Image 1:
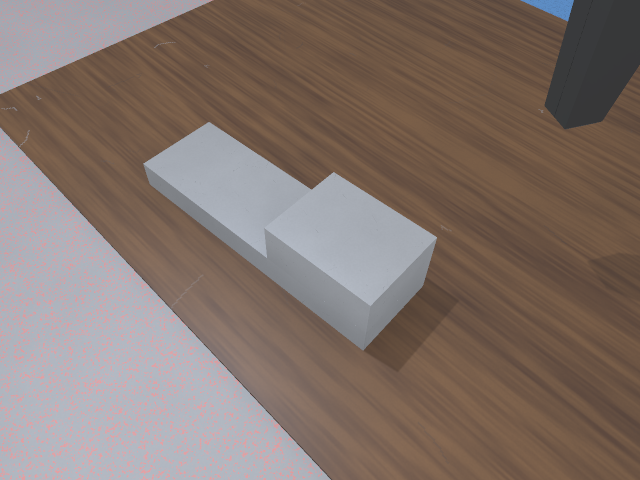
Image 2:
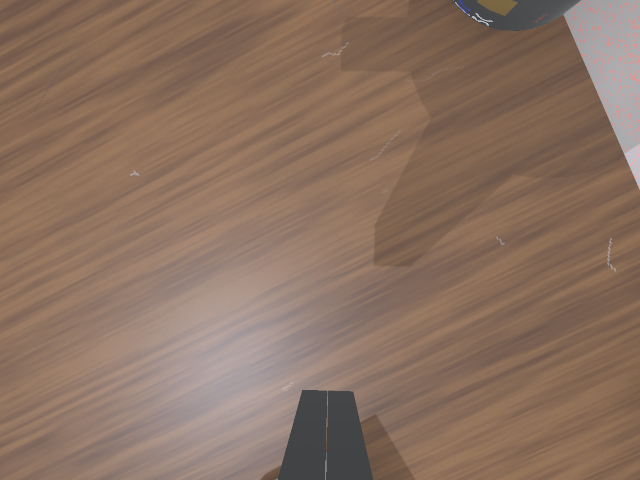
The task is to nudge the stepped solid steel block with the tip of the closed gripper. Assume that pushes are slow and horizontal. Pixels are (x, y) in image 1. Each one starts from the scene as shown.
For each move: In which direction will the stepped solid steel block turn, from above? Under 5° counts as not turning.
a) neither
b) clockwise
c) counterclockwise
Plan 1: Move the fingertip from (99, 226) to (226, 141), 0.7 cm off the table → b
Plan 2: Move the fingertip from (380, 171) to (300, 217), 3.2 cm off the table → b
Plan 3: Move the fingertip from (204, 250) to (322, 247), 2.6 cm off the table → c
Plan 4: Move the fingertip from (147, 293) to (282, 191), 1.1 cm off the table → b
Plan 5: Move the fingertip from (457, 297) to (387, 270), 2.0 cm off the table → a
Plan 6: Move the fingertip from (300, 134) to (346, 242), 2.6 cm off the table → b
